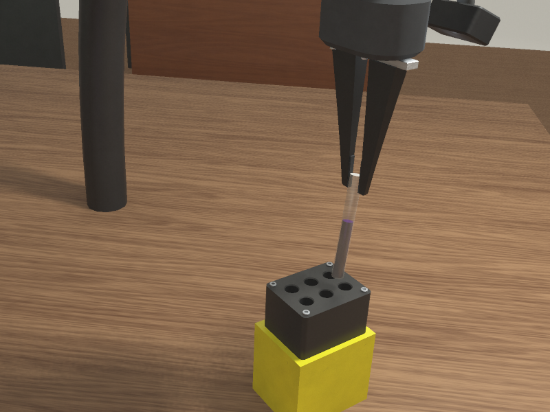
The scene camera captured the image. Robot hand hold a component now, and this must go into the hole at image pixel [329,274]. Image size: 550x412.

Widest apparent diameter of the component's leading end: 11 px
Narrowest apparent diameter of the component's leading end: 4 px
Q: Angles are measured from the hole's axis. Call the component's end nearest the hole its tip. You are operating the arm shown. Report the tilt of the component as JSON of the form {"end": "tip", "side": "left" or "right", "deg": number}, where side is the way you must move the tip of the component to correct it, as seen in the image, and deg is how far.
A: {"end": "tip", "side": "right", "deg": 5}
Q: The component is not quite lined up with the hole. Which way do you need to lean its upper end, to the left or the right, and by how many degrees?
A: To the left, 5°
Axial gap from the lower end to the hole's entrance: 12 mm
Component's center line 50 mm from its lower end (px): (347, 223)
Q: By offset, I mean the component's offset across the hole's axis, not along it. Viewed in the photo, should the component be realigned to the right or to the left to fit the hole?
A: Left
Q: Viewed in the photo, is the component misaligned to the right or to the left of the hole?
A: Right
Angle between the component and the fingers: 13 degrees
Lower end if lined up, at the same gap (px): (330, 263)
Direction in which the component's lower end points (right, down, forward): [-0.15, 0.95, 0.27]
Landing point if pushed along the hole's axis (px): (336, 287)
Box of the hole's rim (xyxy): [323, 271, 336, 278]
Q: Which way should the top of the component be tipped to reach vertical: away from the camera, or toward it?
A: toward
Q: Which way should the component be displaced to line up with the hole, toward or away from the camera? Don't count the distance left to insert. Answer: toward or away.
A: away
